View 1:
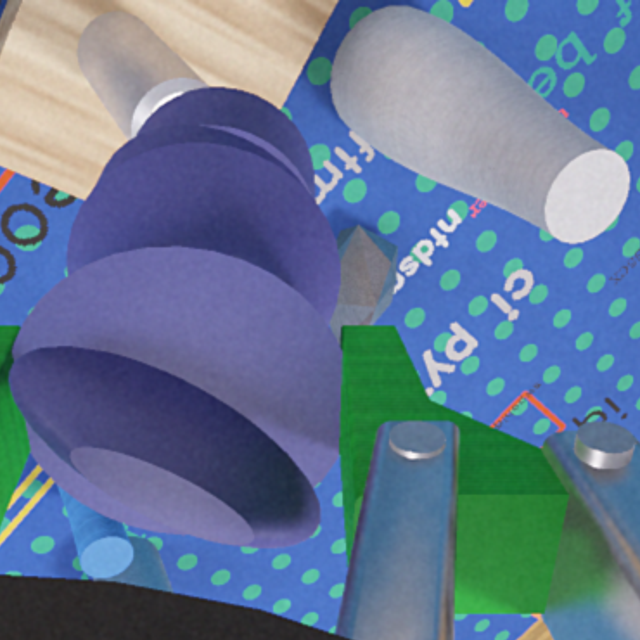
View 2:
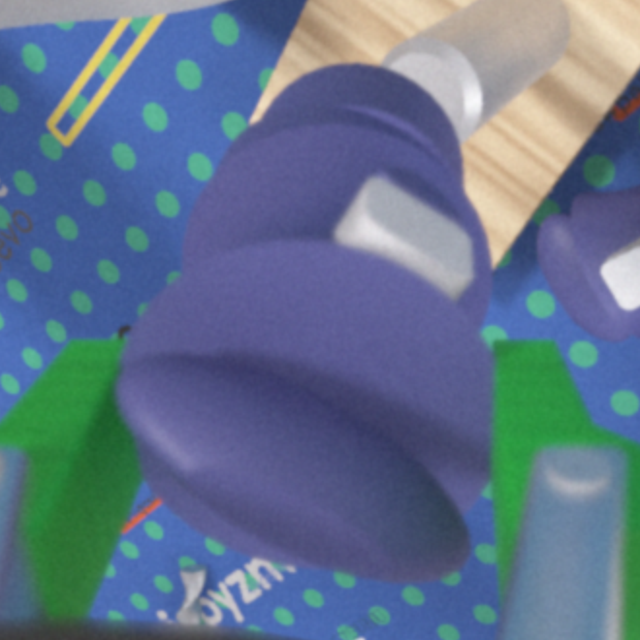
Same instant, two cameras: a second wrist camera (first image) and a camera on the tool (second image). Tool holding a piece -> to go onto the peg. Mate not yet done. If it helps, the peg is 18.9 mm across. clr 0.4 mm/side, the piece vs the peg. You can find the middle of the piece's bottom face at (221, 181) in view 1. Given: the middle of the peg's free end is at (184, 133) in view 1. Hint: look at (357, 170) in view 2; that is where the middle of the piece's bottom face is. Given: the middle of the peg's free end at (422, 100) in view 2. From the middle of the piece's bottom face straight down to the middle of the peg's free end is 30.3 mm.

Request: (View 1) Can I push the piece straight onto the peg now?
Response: No. Swing the piece's tail end 21° right, pivoting on its leading end. Shift the piece 2.0 mm right and 2.0 mm down in the image. Then guide it straight on.
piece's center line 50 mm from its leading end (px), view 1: (194, 334)
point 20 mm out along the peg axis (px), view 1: (215, 170)
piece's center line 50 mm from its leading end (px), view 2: (326, 341)
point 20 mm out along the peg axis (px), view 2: (373, 134)
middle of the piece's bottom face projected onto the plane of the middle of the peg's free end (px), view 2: (434, 113)
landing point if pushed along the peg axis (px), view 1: (173, 123)
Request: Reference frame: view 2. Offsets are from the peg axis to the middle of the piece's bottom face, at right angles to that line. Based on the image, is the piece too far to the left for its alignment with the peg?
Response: No
